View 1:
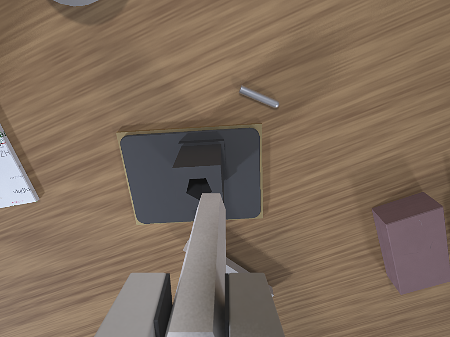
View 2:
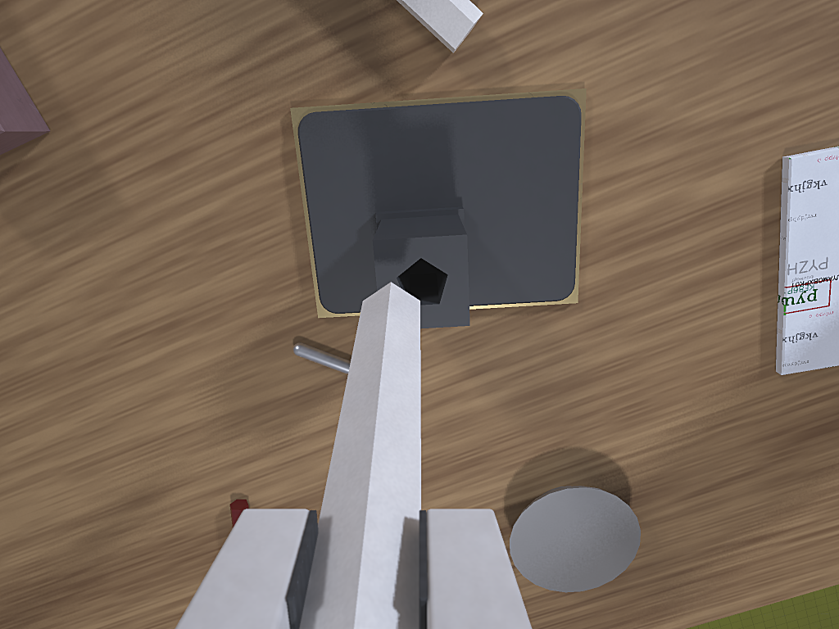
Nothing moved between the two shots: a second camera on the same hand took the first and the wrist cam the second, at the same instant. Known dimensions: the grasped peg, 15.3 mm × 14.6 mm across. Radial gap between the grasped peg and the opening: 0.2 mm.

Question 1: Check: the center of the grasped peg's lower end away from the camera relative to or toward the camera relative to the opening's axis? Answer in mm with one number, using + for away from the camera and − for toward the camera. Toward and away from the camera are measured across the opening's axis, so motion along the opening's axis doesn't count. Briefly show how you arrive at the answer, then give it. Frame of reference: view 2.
View 2: tip at [391, 309], opening at [422, 284]
View 1: tip at [211, 205], opening at [198, 188]
Let g be the gap along the axis, d the offset away from view 2's camera, and s the offset to the right in view 2
s ≈ -8.3 mm
In view 2 it looks 6.6 mm out along the axis: 0.28 g + 0.96 d + 0.09 s = 6.6
In view 1 it looks 7.5 mm out along the axis: 0.47 g - 0.88 d + 0.1 s = 7.5
Solving: g = 20.7 mm, d = 1.6 mm
Answer: 1.6
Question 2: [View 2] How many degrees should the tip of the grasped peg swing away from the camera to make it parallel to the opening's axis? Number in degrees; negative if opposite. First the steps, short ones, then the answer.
If it were straight, the grasped peg would be seen about 19° from end-on
It's seen about 29° from end-on
Its back end leans 29 - 19 = 10° away from the camera, so its tip points toward the camera
Answer: 10
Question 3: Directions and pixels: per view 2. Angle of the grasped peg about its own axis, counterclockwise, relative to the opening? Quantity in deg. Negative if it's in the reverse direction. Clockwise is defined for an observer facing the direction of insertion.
-4
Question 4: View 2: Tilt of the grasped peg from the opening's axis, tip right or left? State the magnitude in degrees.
Left, 1 deg
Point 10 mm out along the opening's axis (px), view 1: [197, 196]
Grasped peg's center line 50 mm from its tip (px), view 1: [204, 255]
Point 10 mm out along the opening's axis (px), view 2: [422, 293]
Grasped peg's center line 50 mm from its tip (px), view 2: [379, 436]
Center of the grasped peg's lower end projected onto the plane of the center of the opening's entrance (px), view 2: [395, 287]
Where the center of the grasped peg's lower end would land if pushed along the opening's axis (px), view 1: [212, 187]
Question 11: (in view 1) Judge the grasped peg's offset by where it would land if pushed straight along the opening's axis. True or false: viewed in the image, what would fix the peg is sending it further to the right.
False
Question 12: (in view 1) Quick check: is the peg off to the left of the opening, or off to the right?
It's off to the right.
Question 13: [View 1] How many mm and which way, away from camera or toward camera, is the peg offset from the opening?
2.2 mm toward the camera.
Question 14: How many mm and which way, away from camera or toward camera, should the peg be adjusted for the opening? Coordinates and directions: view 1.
2.2 mm away from the camera.
